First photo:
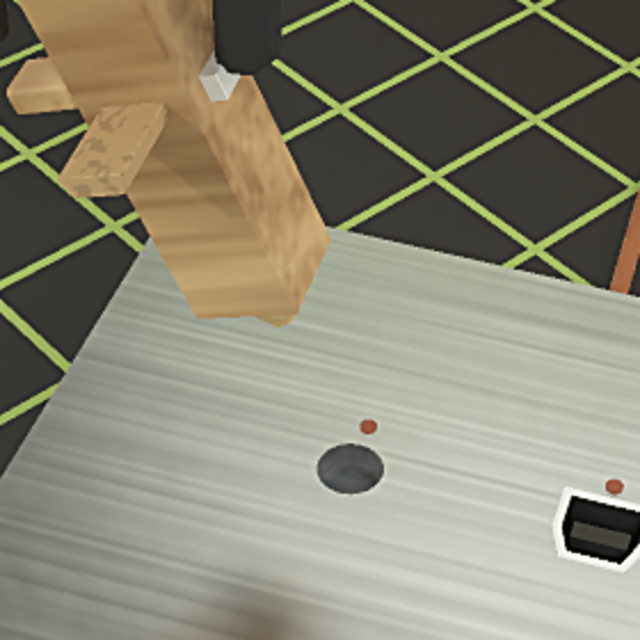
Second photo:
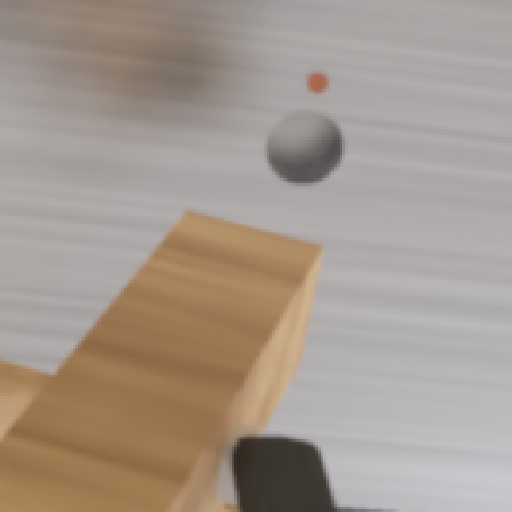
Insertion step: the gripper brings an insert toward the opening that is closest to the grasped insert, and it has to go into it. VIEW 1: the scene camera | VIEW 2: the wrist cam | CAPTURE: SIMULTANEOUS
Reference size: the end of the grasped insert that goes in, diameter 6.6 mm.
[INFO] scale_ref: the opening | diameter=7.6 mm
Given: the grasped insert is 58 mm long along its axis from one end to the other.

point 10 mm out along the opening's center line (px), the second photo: (319, 185)

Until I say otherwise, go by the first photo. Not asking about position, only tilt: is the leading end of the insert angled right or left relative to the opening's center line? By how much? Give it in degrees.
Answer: right, 20.7 degrees
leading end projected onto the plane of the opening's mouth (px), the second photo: (233, 163)
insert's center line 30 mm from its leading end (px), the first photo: (162, 83)
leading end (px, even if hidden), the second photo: (260, 263)

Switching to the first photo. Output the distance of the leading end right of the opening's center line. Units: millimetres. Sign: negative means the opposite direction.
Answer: -7.0

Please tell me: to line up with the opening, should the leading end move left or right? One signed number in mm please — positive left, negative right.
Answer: -7.0
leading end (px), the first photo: (283, 315)
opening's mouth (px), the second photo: (304, 148)
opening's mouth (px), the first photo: (350, 468)

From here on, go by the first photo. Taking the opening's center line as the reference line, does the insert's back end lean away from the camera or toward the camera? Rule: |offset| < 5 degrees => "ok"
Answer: ok
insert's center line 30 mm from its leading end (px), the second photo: (147, 434)
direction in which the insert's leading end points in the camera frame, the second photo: [0.28, -0.44, 0.86]
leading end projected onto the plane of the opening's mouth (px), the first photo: (287, 470)
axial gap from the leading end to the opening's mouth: 23.9 mm
